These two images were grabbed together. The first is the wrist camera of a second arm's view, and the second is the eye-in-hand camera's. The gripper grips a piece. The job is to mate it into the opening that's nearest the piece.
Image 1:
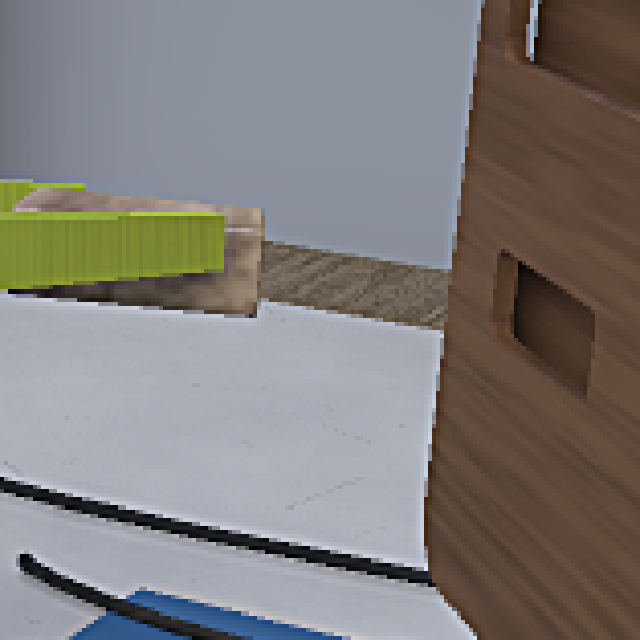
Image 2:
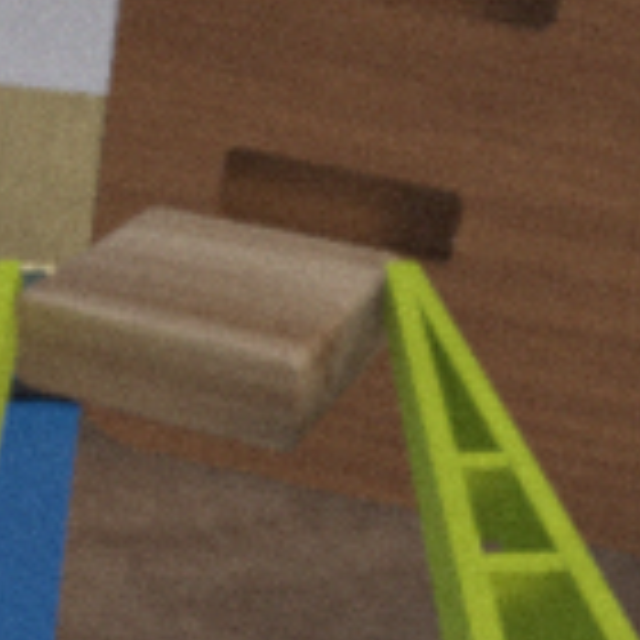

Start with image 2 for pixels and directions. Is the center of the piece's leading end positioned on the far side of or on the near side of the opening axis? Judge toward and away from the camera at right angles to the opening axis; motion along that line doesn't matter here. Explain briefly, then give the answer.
Image 2: leading end at [268, 271], opening at [337, 208]
Image 1: leading end at [260, 260], opening at [540, 324]
Let g be the gap along the axis, d the offset away from image 2's camera, and s the offset to the right in image 2
s ≈ -4.2 mm
In image 2 it looks 7.0 mm out along the axis: 0.4 g + 0.92 d + 0.03 s = 7.0
In image 1 it looks 25.8 mm out along the axis: 0.93 g + 0.15 d - 0.35 s = 25.8
Solving: g = 26.8 mm, d = -3.9 mm
So: Near side

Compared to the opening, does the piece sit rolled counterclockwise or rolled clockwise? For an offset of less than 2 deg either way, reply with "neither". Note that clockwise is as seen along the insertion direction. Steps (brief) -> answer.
Across its leading end, its midline runs from [145, 245] to [400, 298]
Matched to the opening, that would run from [146, 230] to [398, 315]
So it's rolled about 7° counterclockwise
So: Counterclockwise

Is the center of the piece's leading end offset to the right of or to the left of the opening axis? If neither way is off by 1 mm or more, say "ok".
Left

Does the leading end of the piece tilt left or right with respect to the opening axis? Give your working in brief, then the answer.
Leading end at [268, 271]
20 mm back along its center line: [162, 361]
If it were straight, that would be at [226, 383]
The difference has a component of 67.9 px left
At about 13.22 px/mm, that's 67.9 / 13.22 = 5.1 mm
Its back end leans asin(5.1 / 20) = 15° that way, so its leading end points right
So: Right
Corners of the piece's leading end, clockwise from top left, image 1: [263, 208], [265, 228], [256, 319], [255, 289]
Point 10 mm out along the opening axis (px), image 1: [440, 323]
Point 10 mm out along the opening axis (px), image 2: [325, 248]
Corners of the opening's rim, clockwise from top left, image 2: [224, 144], [466, 193], [448, 272], [213, 223]
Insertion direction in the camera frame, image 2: [0.21, -0.40, 0.89]
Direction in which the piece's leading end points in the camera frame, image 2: [0.45, -0.32, 0.83]
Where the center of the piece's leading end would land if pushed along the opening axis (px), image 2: [311, 160]
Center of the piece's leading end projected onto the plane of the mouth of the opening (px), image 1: [532, 267]

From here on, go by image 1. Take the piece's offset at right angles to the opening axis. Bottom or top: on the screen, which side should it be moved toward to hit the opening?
bottom

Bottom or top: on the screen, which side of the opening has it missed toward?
top

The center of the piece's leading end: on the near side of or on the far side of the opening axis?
Far side

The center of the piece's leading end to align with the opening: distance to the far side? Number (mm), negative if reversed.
-2.4
